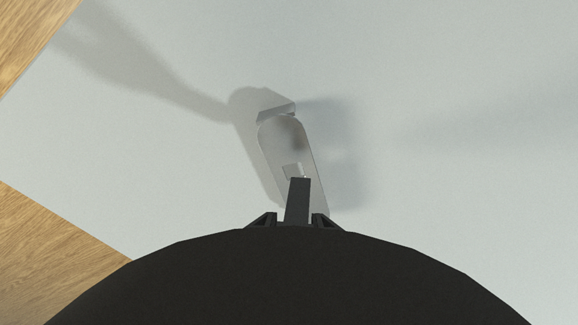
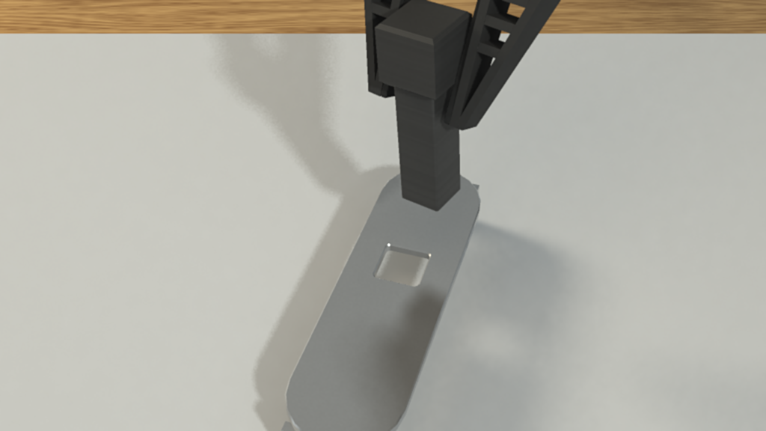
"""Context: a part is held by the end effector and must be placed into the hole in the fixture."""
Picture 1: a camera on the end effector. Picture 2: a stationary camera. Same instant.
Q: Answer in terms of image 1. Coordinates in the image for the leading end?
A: (300, 185)

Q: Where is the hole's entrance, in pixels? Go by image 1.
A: (293, 171)

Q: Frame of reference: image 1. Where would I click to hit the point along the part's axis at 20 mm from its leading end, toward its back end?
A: (298, 206)

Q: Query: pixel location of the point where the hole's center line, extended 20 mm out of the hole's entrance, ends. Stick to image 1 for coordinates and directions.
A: (293, 189)

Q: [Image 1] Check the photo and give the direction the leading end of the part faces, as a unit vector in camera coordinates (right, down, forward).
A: [0.11, -0.55, 0.83]

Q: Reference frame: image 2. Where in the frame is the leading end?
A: (431, 192)

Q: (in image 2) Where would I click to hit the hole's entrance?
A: (402, 264)

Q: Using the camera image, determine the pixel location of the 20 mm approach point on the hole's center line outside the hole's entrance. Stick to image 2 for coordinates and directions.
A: (401, 218)

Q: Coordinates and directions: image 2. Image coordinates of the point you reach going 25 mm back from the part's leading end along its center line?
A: (428, 122)

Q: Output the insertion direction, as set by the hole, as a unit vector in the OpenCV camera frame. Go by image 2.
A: [0.02, 0.72, 0.70]

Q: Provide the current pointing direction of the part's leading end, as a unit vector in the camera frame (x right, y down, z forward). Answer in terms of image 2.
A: [0.07, 0.76, 0.65]

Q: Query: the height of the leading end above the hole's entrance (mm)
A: 26.1 mm

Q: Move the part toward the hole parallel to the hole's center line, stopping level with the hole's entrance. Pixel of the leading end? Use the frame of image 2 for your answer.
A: (430, 253)

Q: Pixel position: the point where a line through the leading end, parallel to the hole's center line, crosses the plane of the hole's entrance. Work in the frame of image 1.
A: (300, 162)

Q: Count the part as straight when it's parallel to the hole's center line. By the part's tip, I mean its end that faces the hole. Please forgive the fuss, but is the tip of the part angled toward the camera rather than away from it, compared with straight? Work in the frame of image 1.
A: No

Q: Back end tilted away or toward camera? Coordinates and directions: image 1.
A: toward

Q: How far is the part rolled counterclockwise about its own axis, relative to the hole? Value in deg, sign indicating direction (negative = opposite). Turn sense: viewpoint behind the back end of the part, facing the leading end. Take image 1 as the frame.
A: -17

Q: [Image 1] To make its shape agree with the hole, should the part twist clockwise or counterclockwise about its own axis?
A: counterclockwise

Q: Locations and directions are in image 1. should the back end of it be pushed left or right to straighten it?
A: right

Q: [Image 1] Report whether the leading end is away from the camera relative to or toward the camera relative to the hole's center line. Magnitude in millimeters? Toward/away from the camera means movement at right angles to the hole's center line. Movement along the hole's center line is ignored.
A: toward, 8.7 mm

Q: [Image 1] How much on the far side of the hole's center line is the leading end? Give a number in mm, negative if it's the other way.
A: -8.7
